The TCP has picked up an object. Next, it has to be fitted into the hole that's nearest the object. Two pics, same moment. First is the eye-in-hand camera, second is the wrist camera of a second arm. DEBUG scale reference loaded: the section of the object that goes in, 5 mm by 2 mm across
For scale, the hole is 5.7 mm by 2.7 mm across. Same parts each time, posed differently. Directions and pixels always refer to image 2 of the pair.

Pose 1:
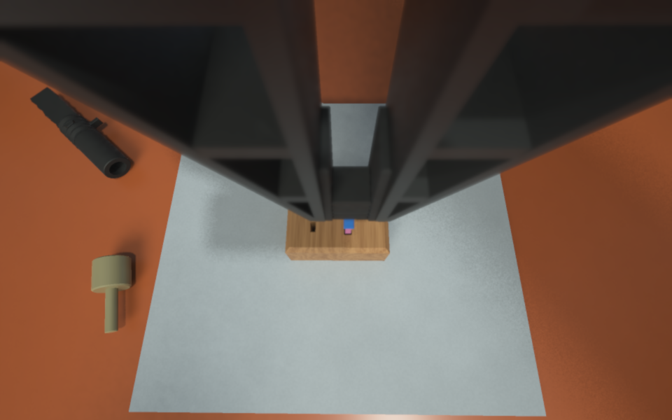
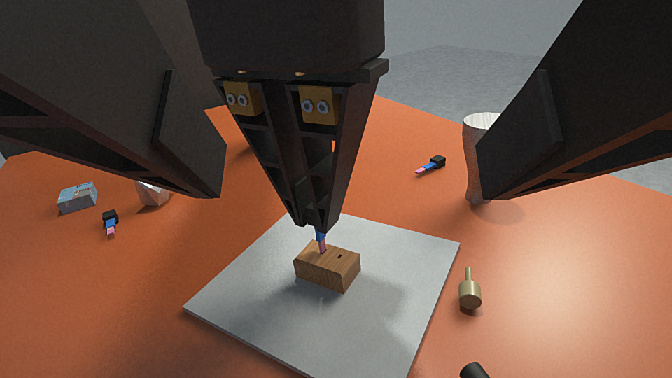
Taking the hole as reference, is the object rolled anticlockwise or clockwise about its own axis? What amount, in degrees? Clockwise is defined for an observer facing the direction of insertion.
0 degrees
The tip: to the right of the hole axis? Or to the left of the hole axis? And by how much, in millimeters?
0.0 mm
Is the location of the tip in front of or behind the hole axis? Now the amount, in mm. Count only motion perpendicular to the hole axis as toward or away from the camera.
0.0 mm
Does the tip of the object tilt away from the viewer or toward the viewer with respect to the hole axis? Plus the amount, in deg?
0 degrees
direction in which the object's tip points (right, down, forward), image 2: [0.10, 0.85, 0.51]

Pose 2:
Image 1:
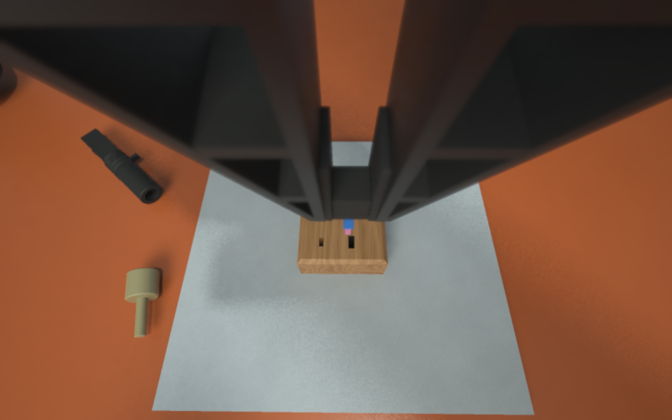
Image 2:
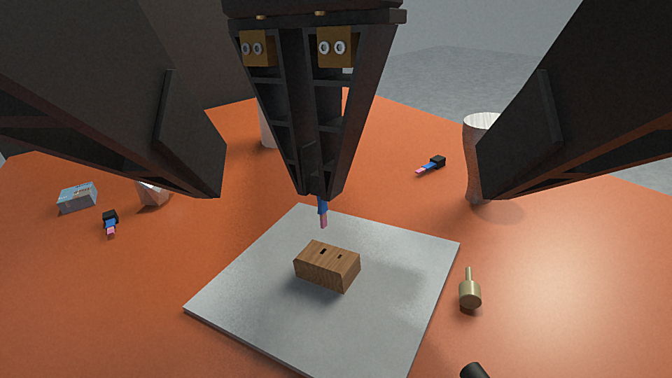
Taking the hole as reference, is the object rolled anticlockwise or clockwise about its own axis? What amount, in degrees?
0 degrees
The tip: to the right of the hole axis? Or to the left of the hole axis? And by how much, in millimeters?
right, 3.0 mm
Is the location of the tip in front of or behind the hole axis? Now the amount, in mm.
behind, 0.6 mm
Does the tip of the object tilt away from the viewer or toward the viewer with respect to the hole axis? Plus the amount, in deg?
toward, 6 degrees
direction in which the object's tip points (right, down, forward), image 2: [0.04, 0.91, 0.42]
